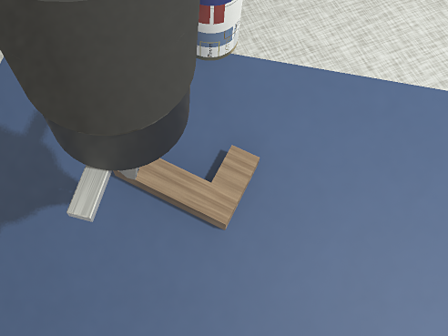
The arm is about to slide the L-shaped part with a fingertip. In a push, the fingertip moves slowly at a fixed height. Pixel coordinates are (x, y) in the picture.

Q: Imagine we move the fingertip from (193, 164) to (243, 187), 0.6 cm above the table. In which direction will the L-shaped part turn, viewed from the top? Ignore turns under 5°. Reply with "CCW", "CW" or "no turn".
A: CW
